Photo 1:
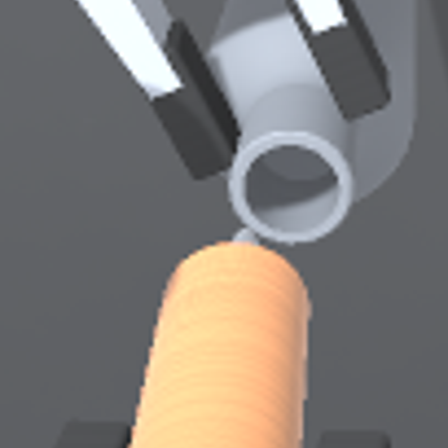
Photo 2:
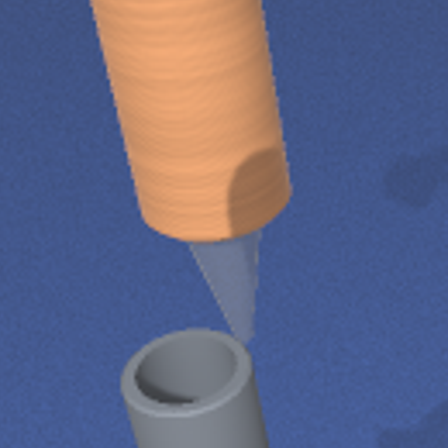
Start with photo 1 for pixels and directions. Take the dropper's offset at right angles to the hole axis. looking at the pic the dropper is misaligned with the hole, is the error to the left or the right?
to the left
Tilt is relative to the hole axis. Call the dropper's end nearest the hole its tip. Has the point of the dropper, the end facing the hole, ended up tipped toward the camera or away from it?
Toward the camera
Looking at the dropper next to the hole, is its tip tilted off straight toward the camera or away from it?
Its tip is tilted off toward the camera.
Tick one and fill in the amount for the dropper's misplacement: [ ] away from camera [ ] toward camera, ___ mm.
Away from camera, 5.8 mm
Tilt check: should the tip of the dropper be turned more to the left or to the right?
right
